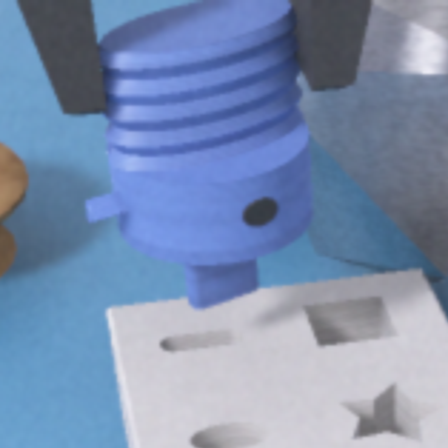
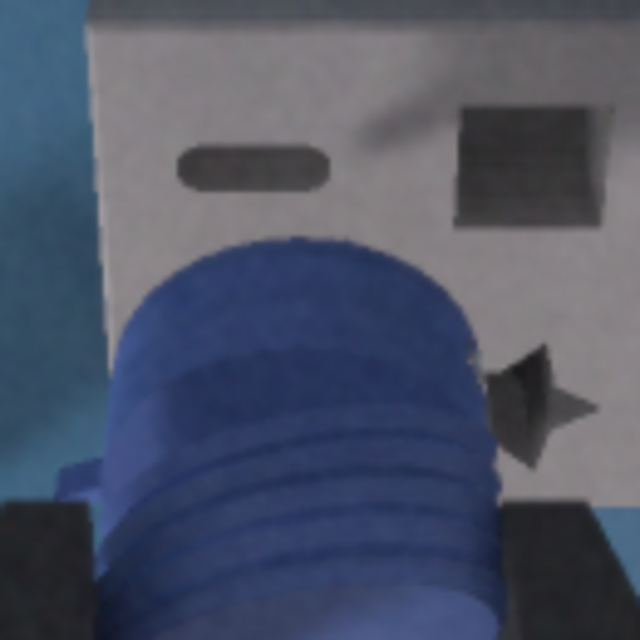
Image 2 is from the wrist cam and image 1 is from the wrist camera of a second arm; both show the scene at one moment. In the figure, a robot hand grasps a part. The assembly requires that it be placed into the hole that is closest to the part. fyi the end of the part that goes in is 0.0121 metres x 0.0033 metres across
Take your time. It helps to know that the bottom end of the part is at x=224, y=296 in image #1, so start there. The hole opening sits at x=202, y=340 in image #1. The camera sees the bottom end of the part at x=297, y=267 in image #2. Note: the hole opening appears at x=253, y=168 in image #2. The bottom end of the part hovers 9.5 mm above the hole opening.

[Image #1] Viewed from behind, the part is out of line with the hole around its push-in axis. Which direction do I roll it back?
Clockwise
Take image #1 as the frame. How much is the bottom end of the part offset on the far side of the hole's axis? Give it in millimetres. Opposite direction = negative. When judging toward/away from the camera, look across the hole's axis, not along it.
-3.3
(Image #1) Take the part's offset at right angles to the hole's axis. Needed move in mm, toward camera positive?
-3.3 mm
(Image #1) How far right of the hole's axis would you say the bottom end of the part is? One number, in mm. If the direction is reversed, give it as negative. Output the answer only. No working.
4.2
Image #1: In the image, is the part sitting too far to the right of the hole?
Yes
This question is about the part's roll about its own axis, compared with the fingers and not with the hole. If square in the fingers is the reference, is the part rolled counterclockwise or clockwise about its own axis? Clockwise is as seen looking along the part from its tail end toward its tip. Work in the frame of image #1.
Counterclockwise
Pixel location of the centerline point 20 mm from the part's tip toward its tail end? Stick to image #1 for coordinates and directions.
x=212, y=177
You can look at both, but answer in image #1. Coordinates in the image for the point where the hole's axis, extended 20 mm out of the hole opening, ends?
x=189, y=226
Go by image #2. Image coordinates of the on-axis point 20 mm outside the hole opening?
x=249, y=311
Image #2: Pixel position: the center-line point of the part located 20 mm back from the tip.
x=296, y=431
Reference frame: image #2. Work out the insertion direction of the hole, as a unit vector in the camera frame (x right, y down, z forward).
[0.00, -0.57, 0.82]
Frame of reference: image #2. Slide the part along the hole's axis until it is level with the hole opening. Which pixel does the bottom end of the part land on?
x=297, y=202
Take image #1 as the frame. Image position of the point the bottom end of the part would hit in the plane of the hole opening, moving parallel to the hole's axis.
x=229, y=348
